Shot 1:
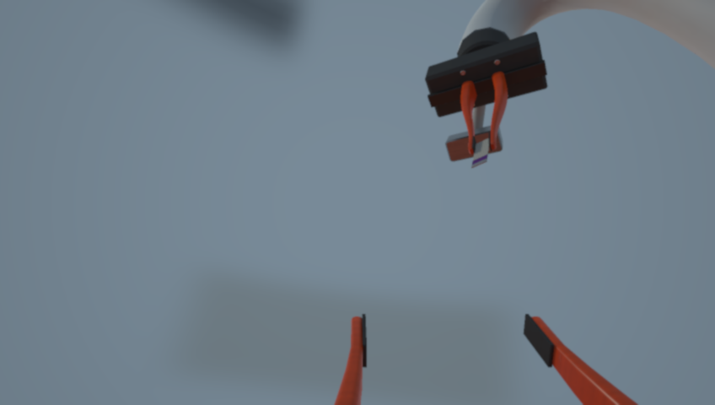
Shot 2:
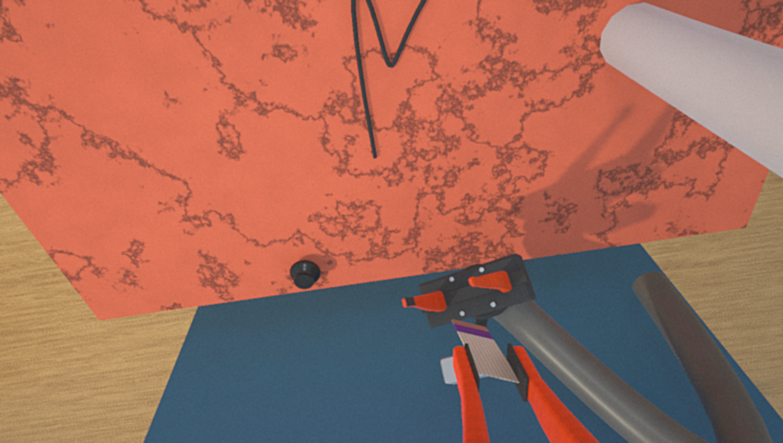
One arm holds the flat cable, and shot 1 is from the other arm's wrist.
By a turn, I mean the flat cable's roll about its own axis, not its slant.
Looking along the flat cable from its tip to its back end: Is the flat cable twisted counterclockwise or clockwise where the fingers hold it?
counterclockwise
